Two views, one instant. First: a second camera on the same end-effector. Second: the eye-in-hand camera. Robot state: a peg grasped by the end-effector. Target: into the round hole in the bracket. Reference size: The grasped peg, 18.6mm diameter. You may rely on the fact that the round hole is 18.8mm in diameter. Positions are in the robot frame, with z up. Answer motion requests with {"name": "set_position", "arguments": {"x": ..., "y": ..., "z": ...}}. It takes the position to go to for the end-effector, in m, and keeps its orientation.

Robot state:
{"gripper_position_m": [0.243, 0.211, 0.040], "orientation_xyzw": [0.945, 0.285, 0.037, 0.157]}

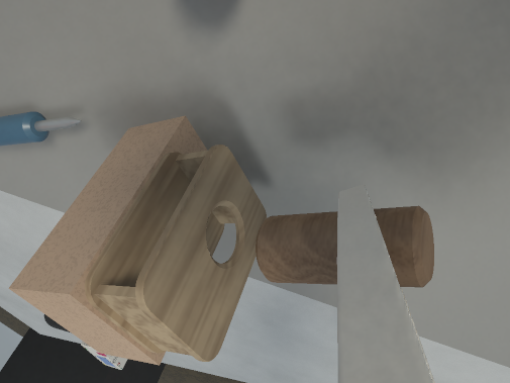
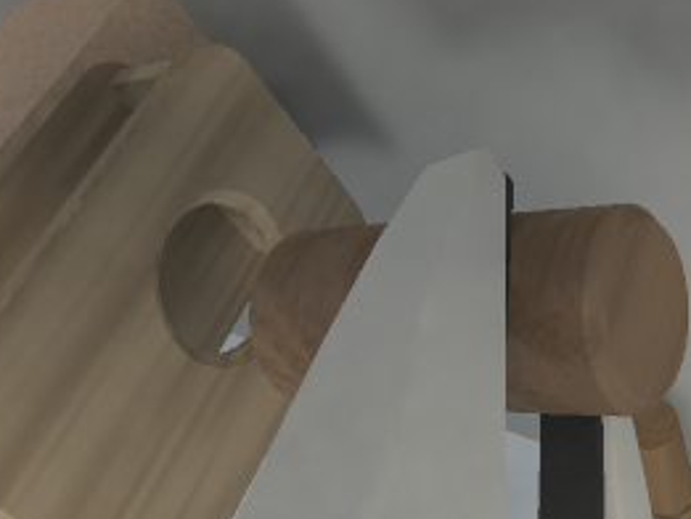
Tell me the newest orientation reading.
[0.945, 0.285, 0.037, 0.157]
